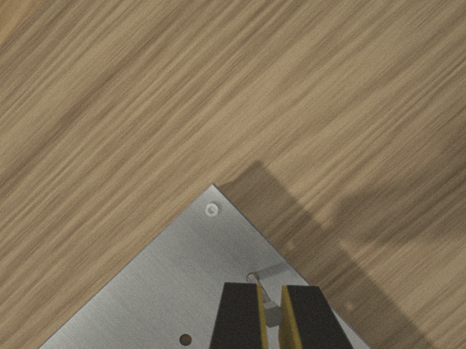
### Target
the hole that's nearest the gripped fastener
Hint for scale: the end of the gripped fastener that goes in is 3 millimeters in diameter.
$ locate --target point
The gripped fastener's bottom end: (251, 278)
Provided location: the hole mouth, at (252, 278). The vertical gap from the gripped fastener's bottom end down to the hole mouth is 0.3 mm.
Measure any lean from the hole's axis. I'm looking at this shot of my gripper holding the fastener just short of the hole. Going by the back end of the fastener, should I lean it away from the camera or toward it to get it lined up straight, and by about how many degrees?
Away from the camera, 3°
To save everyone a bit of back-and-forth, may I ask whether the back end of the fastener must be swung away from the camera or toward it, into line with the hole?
Away
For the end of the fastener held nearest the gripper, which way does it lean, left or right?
right
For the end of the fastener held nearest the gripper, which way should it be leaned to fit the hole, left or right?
left
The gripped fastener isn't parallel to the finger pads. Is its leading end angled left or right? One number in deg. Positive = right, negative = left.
-8
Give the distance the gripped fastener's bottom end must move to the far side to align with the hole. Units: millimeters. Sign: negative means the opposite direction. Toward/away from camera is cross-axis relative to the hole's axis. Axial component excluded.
+0.1
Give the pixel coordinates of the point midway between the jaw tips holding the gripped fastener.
(269, 312)
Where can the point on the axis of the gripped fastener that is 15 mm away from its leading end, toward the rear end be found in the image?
(262, 297)
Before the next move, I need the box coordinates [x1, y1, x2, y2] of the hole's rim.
[246, 272, 259, 284]
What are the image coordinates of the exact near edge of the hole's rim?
(252, 272)
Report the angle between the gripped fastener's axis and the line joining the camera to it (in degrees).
20
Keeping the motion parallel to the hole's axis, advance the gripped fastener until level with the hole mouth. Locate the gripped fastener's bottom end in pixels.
(251, 278)
